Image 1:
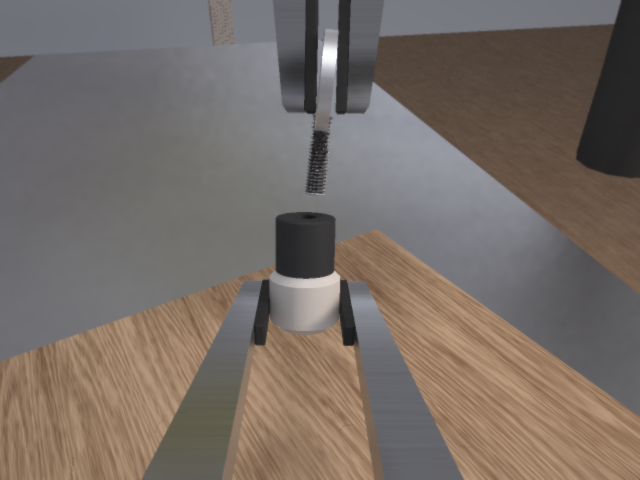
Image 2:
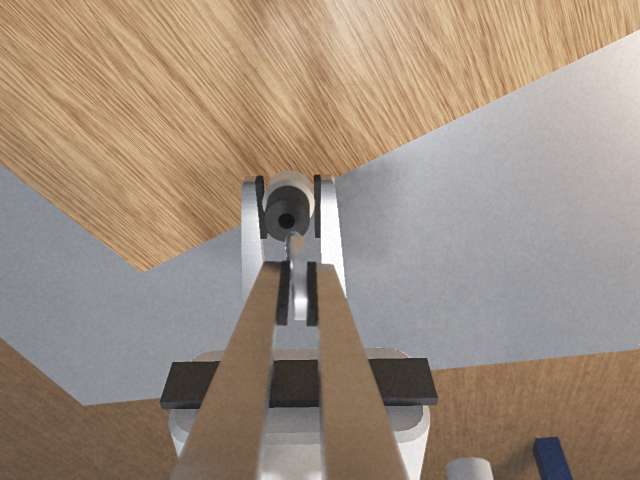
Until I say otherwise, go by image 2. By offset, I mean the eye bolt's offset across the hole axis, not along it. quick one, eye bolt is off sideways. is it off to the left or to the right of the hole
to the right

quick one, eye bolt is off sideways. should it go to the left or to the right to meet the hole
to the left

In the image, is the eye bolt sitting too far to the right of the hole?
Yes

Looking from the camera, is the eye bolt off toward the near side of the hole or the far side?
Far side

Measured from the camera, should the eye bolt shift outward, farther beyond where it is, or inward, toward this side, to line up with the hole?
Inward

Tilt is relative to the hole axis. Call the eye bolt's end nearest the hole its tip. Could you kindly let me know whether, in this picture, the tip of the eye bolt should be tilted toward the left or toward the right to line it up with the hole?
The tip should be tilted toward the right.

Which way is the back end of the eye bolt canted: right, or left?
It's canted right.

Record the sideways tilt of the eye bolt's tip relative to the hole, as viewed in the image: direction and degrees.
Left, 4.7°
